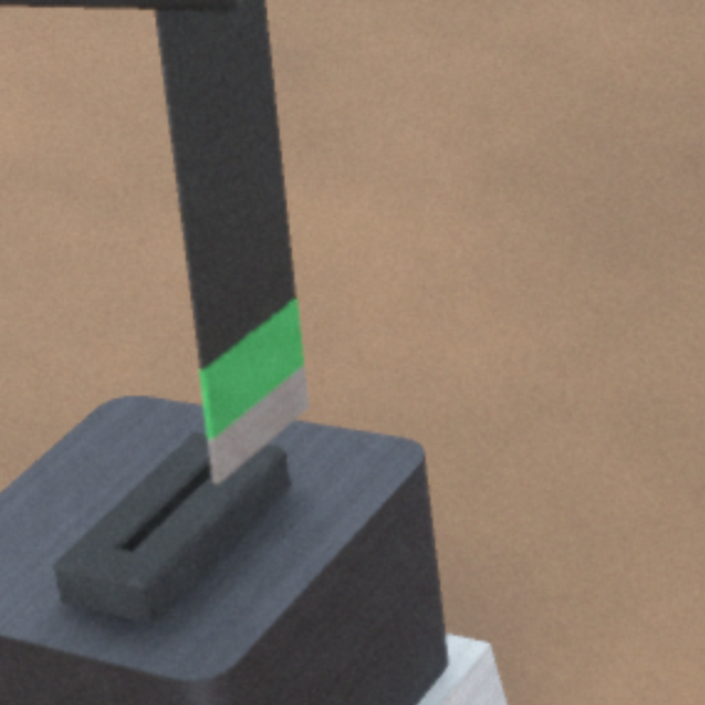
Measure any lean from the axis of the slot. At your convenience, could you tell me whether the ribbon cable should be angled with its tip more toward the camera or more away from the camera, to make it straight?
Away
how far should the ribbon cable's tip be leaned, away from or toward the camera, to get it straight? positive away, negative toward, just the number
+3°
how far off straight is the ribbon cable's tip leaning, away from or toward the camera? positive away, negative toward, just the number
-3°
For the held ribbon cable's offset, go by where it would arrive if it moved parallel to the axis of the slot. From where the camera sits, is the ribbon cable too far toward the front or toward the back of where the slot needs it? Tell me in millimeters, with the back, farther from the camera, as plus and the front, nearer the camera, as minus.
-11 mm
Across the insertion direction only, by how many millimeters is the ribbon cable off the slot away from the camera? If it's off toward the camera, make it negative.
-11 mm
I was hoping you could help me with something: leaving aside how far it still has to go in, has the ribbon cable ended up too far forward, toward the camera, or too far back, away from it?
forward
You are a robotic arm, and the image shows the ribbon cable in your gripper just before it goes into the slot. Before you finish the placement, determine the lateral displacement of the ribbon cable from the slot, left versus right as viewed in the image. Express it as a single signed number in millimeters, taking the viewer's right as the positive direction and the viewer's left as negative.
+8 mm
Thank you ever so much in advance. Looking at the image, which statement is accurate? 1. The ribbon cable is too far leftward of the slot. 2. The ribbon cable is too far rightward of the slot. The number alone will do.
2
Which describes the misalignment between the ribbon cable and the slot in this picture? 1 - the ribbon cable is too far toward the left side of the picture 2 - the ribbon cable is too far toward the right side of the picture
2
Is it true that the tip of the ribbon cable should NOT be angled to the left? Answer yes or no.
yes
